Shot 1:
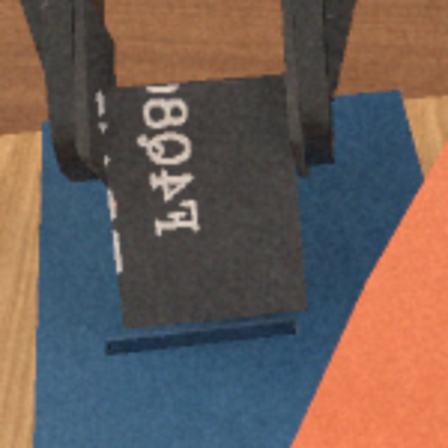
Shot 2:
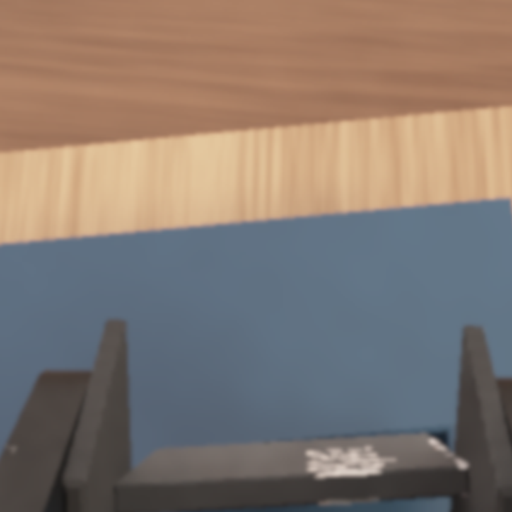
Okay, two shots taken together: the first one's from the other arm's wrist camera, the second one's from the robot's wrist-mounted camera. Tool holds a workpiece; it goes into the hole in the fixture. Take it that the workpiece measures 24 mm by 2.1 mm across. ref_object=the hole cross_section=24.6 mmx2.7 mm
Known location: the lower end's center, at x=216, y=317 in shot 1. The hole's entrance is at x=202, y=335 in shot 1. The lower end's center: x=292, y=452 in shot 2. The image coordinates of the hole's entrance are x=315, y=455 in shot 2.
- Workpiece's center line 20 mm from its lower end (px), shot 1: x=202, y=172
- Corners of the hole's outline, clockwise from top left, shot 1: x=107, y=339, x=293, y=318, x=295, y=332, x=108, y=353
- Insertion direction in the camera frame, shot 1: [-0.04, 0.80, 0.60]
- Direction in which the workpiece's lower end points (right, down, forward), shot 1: [0.05, 0.97, 0.26]
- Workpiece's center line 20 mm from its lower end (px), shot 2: x=292, y=473
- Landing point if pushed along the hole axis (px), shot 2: x=293, y=461
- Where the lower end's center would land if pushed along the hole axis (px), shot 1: x=217, y=331
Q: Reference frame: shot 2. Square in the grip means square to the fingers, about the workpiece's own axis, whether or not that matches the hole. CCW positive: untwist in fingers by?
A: -4°
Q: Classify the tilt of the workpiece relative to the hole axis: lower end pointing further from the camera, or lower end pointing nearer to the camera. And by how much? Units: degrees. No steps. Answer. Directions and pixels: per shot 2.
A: 23° further
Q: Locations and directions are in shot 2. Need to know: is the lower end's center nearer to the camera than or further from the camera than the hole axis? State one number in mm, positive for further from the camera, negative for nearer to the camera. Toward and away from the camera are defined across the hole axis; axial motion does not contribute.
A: 0
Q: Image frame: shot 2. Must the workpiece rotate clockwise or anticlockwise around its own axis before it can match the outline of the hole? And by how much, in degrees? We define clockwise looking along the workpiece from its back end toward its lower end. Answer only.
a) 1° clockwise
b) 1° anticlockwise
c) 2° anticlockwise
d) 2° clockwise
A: c
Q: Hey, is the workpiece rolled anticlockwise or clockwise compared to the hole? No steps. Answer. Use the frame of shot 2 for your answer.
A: Clockwise
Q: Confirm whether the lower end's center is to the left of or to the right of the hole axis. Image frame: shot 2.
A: Left
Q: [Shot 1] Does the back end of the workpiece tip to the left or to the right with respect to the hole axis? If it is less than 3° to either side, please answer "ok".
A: ok
